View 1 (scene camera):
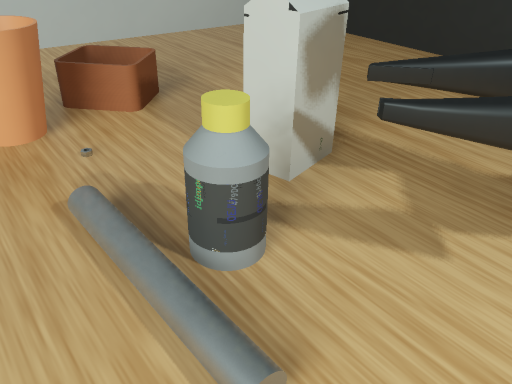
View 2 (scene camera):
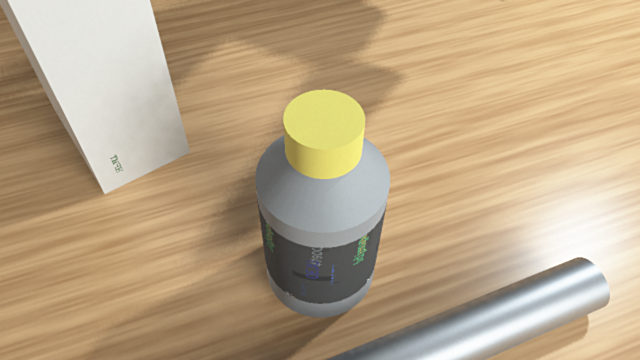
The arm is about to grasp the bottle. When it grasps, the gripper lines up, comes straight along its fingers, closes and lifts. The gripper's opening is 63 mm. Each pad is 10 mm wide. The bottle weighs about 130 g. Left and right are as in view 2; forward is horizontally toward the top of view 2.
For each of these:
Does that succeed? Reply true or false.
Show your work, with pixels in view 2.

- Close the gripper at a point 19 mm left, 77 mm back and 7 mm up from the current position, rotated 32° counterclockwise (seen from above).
Open fingertips: [223, 85] and [410, 71]
Their height above the table: 117 mm
Way in: clear.
Between the pads: nothing. They close 6 mm to the side of it.
Answer: false
